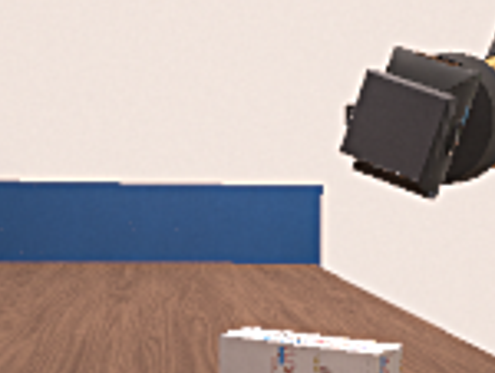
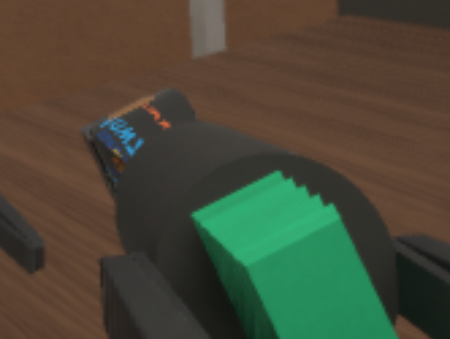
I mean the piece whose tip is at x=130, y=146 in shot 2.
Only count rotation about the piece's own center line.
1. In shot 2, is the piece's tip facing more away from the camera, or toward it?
away

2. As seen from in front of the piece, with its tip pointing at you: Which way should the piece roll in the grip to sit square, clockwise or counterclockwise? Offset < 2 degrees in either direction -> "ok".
counterclockwise

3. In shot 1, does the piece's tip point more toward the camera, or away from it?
toward
